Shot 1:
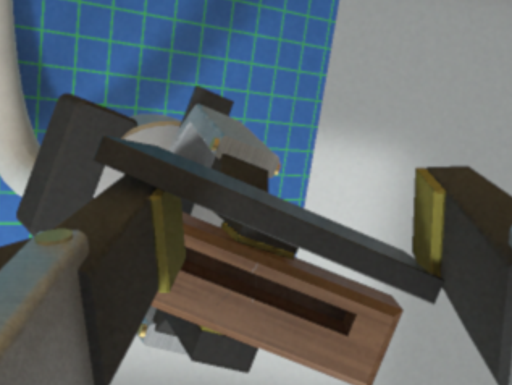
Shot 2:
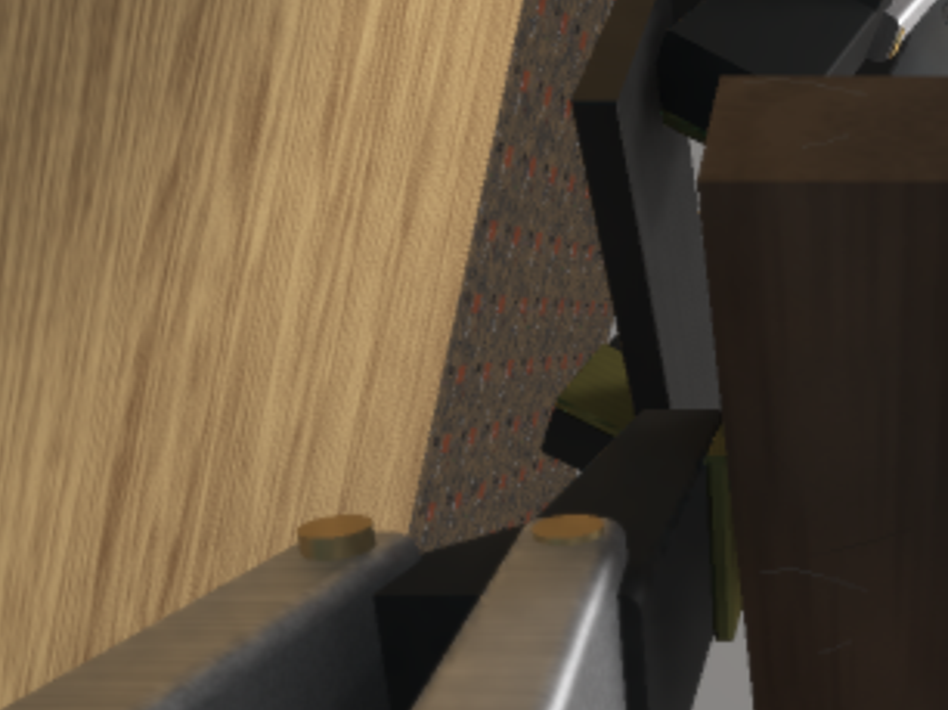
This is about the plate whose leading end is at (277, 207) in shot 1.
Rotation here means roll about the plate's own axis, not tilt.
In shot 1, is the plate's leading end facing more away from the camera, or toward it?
away
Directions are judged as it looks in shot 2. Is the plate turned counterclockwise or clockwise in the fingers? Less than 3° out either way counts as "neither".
counterclockwise
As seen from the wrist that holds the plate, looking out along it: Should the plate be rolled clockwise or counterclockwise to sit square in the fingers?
counterclockwise
